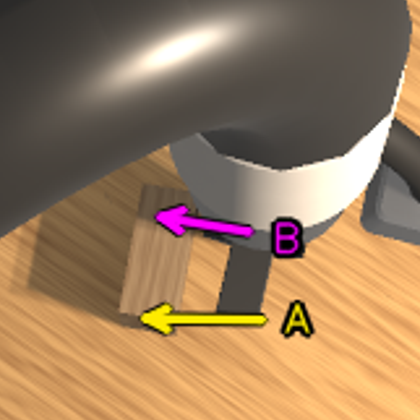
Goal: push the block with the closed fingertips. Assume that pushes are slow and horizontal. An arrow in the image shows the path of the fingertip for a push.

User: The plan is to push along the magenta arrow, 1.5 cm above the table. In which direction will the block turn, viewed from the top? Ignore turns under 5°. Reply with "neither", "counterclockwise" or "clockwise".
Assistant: counterclockwise
